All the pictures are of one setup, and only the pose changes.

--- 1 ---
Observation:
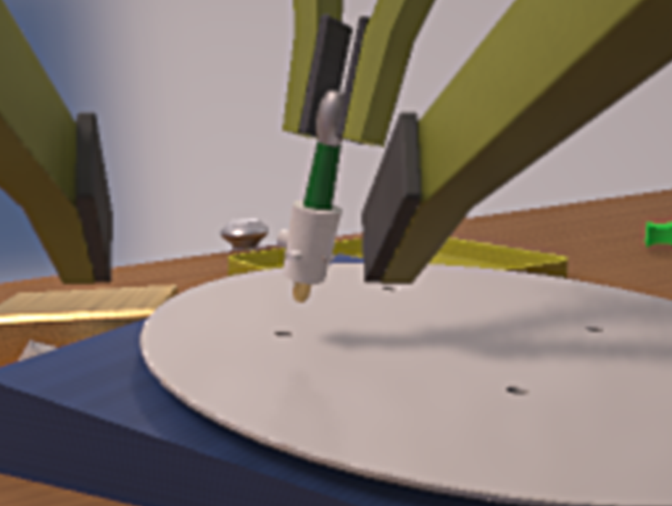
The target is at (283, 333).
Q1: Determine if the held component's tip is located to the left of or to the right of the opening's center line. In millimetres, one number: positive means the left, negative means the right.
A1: -3.6
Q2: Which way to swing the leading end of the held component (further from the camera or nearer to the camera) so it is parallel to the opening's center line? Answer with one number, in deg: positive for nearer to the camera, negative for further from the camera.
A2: 4
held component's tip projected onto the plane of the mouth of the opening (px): (296, 339)

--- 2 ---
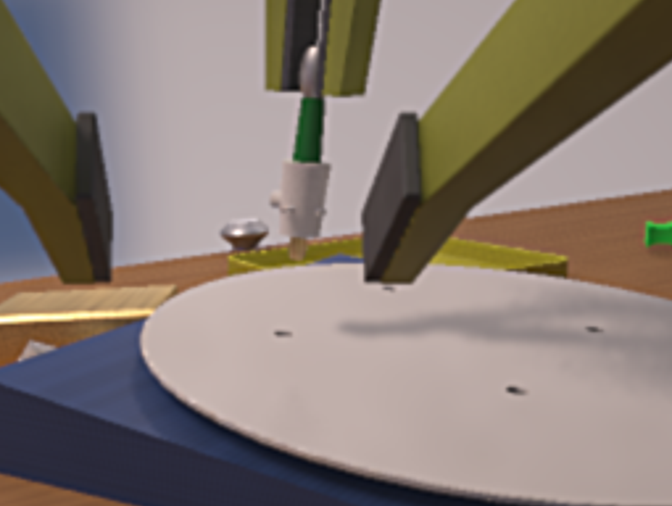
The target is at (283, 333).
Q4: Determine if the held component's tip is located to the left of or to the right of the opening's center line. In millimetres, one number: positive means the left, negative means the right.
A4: -1.8
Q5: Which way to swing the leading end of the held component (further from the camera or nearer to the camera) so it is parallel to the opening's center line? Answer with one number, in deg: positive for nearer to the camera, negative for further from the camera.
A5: -3
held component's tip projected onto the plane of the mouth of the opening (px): (290, 329)

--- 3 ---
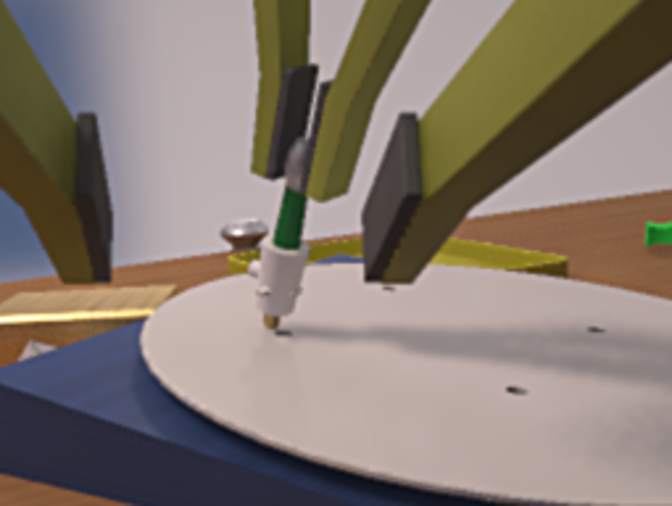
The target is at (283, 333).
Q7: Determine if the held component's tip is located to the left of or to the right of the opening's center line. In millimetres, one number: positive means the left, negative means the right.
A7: 4.0
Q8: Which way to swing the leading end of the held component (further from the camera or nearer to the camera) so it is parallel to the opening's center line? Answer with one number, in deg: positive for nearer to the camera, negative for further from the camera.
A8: 12
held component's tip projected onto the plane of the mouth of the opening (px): (270, 328)

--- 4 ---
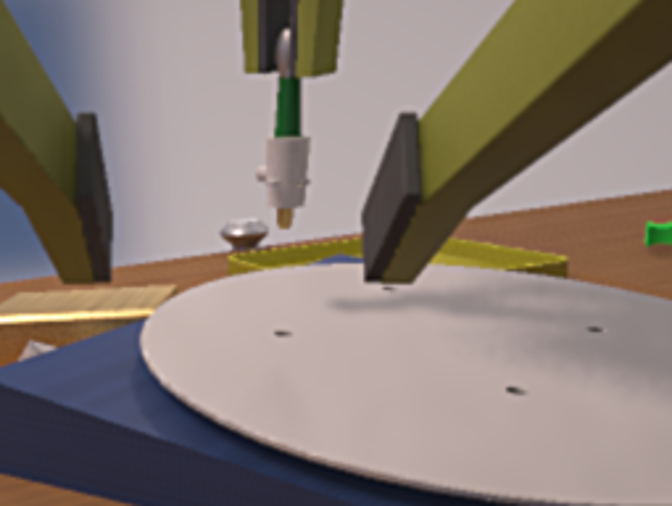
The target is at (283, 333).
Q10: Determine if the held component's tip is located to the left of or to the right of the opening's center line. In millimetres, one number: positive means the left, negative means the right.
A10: 2.3
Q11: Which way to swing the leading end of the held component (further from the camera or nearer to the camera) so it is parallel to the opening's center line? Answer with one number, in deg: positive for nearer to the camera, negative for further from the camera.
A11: -2
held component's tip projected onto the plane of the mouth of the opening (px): (278, 306)

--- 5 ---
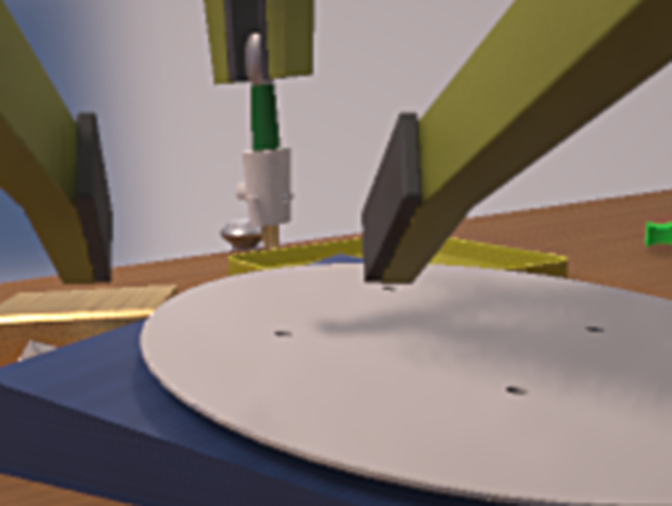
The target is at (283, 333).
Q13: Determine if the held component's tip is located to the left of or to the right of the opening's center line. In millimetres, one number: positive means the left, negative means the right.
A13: 5.3
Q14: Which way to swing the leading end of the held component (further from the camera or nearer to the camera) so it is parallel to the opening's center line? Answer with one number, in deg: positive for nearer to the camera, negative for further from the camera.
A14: -4
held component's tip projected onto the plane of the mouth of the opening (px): (265, 329)

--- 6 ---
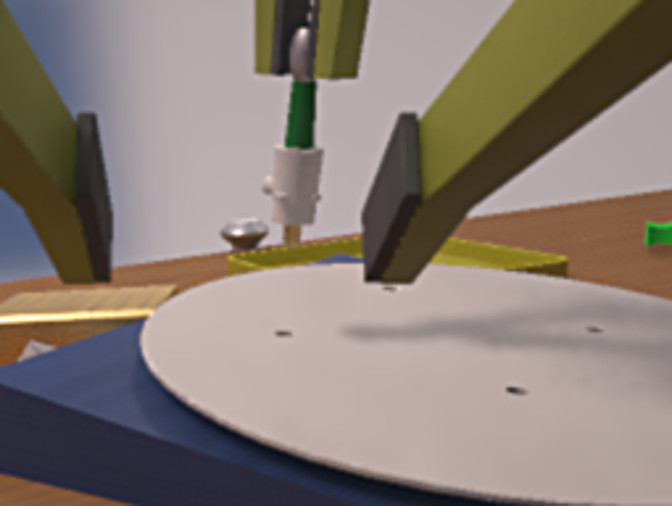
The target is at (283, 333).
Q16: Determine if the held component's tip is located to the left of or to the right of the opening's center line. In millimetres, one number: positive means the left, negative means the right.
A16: 0.0
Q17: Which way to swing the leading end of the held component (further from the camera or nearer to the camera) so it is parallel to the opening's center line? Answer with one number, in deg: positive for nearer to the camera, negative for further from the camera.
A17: 0
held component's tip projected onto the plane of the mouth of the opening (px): (283, 333)

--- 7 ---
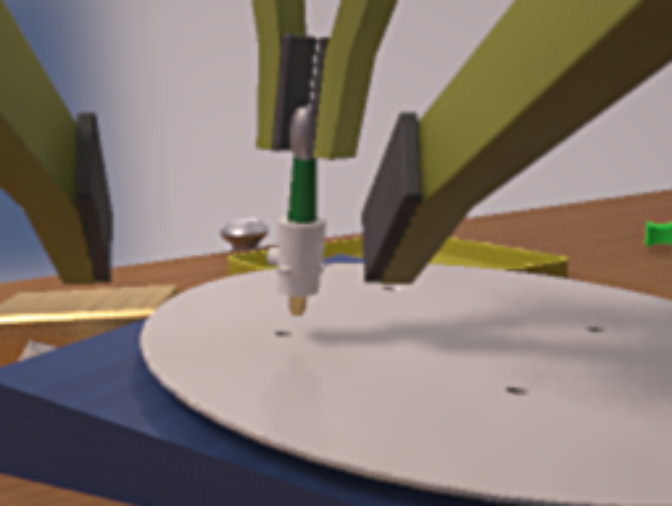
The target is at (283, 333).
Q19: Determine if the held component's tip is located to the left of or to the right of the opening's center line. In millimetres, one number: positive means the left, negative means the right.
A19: -3.2
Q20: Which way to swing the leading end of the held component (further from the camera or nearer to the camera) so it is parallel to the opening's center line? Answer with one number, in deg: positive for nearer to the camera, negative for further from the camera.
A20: 1
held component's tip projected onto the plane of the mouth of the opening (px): (295, 337)

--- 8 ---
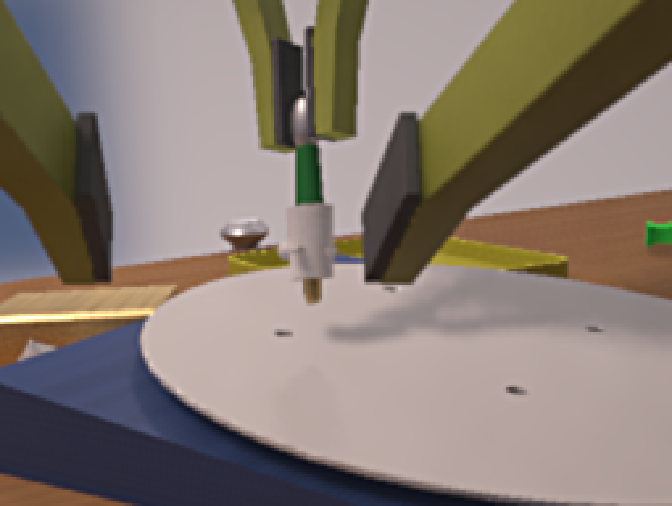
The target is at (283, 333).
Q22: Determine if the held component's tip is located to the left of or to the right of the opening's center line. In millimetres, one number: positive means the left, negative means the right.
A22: -7.4
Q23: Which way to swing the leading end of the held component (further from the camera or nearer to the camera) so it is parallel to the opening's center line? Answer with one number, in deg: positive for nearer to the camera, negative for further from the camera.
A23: -18
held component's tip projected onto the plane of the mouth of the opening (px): (309, 339)
